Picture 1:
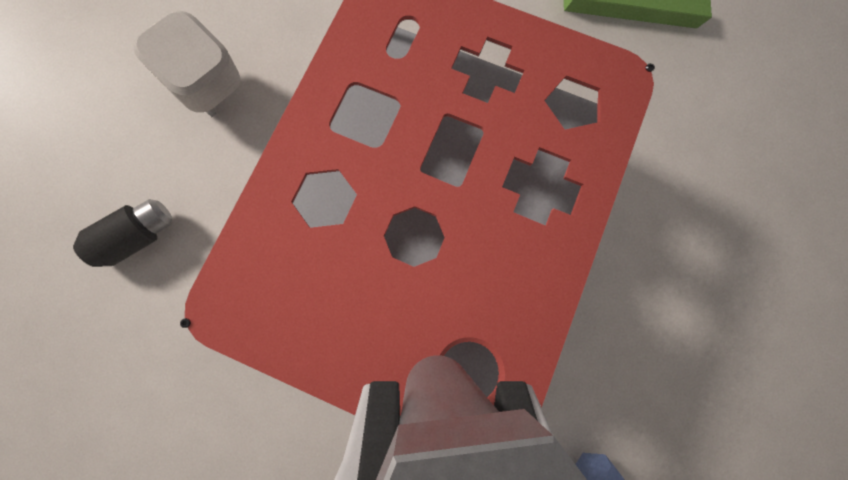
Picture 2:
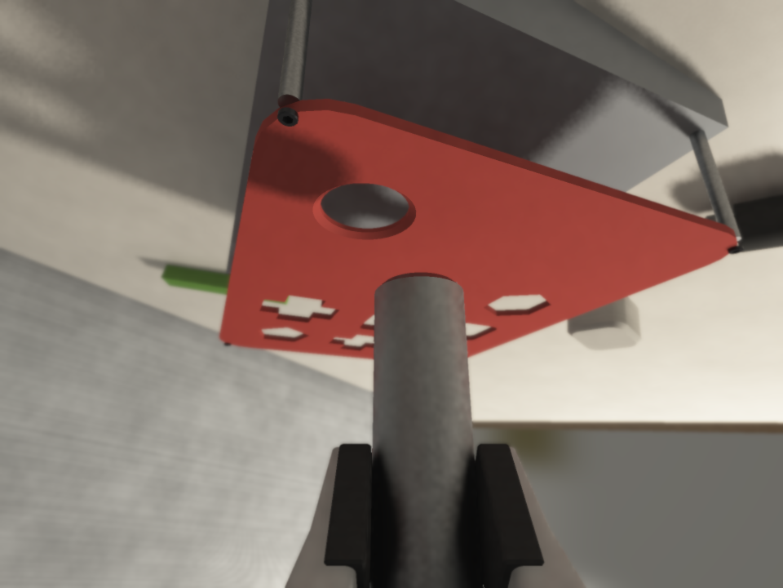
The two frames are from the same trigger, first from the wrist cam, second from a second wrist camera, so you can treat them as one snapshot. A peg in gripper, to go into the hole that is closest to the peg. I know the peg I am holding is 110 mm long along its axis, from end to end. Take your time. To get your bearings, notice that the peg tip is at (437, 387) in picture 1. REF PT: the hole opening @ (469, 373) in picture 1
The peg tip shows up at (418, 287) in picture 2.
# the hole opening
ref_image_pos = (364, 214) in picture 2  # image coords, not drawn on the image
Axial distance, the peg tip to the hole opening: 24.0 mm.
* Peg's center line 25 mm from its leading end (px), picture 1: (441, 402)
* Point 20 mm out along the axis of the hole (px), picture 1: (476, 380)
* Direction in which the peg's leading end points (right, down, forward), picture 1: [0.00, 0.18, 0.98]
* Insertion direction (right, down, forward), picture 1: [0.00, 0.18, 0.98]
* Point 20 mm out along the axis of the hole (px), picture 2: (363, 276)
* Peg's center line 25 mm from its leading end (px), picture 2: (421, 380)
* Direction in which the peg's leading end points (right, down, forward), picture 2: [0.00, -0.93, 0.37]
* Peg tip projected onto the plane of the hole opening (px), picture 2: (416, 211)
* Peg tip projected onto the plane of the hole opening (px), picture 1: (434, 377)

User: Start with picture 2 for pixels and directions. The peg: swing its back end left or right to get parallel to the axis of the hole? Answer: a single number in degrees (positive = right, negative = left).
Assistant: 0

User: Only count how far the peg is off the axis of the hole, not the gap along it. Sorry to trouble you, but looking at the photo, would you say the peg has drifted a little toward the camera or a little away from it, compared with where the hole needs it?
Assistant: toward

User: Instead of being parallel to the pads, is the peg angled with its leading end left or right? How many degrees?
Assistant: 0°

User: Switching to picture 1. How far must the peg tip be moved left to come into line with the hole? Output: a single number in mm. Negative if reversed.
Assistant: -15.2

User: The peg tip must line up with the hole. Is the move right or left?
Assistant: Right
